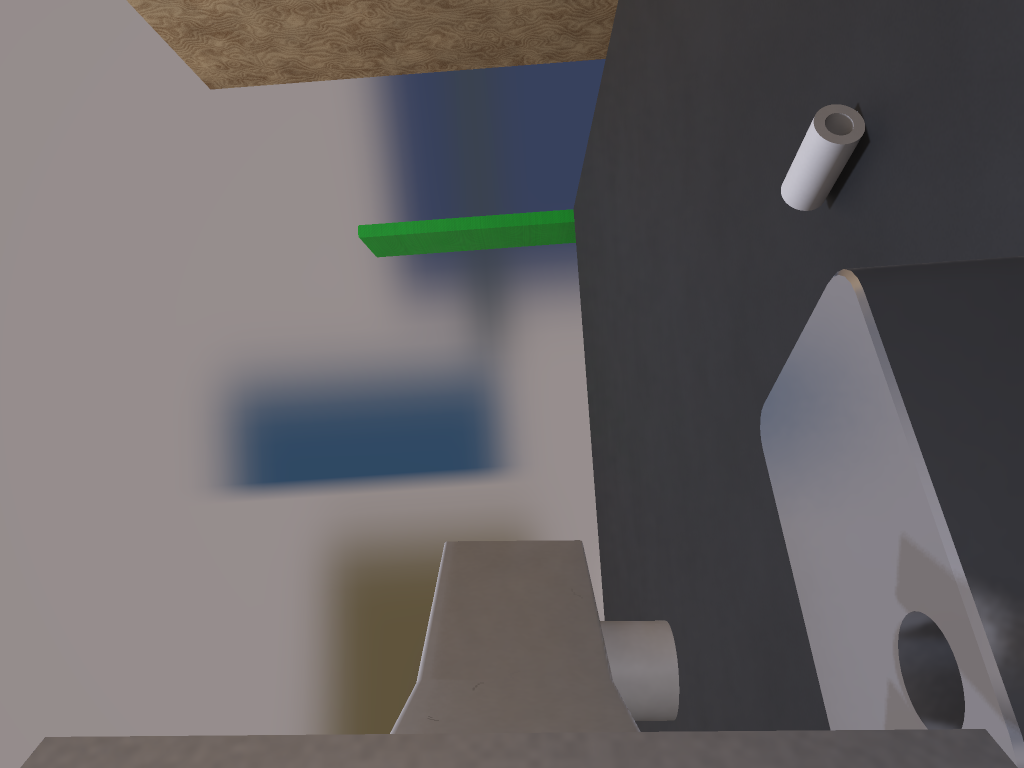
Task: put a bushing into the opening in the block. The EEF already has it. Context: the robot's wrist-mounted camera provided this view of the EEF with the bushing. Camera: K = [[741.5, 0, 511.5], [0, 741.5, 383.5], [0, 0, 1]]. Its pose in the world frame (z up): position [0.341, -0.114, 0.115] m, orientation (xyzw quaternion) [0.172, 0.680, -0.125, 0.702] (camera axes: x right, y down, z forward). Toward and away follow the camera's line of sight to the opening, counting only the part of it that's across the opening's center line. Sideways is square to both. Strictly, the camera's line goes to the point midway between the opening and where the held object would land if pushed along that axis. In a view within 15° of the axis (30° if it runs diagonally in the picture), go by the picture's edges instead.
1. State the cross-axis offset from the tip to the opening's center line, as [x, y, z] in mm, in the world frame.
[-2.5, 2.4, 0.0]

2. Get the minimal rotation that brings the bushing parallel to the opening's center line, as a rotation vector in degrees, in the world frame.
[-3, 2, 0]

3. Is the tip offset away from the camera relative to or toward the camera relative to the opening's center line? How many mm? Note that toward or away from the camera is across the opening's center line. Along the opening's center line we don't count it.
3 mm away

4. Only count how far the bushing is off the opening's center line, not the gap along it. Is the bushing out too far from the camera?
Yes

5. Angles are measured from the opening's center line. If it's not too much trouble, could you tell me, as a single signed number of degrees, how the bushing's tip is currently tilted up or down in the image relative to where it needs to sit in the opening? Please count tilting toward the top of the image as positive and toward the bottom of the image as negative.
-3°

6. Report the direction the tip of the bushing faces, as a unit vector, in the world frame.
[0.04, 0.05, -1.00]

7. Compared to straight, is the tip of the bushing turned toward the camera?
No

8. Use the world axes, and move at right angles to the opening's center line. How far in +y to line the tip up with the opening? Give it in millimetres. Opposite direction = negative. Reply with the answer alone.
2

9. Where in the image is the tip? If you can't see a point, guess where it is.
(668,669)

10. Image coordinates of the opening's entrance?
(928,674)

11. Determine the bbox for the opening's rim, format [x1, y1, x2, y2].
[898, 611, 964, 740]

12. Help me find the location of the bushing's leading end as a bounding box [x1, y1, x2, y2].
[659, 620, 679, 720]

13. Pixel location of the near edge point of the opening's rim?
(959,672)

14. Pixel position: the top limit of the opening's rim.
(912,611)

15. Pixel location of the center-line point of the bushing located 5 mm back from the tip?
(627,669)

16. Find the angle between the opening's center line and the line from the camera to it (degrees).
65

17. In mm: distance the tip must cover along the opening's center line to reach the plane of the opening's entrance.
29 mm

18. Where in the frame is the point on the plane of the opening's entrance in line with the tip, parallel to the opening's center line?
(913,653)

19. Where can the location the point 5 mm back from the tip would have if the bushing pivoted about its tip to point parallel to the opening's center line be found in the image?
(627,672)
